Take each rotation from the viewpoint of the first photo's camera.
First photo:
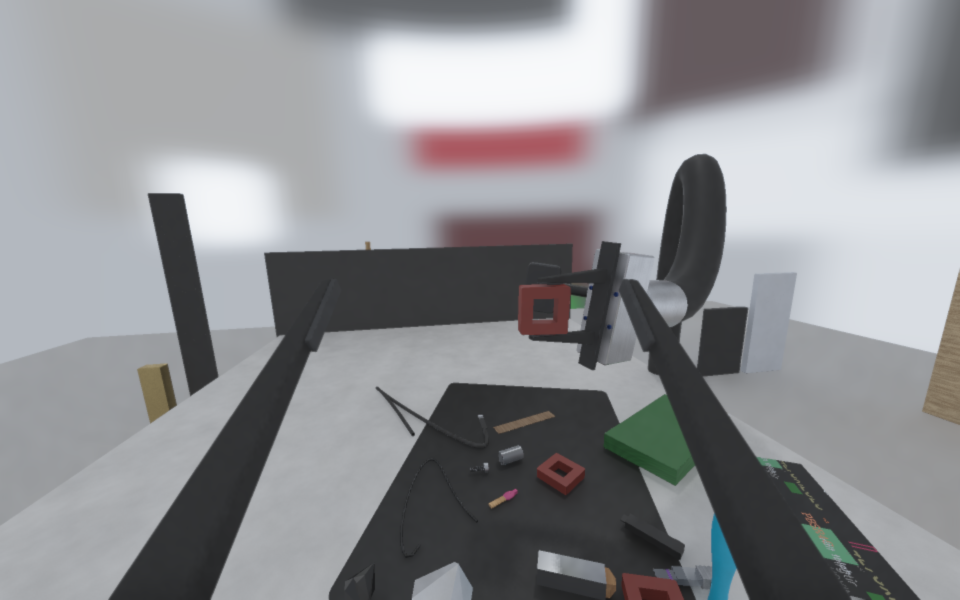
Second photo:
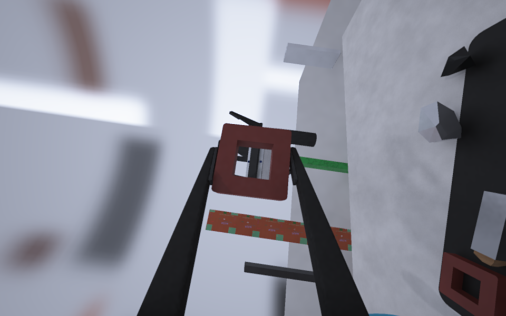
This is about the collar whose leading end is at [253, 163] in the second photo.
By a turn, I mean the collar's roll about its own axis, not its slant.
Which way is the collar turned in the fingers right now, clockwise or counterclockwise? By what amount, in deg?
7 degrees counterclockwise
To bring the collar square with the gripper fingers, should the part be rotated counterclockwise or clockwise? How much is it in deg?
7 degrees clockwise
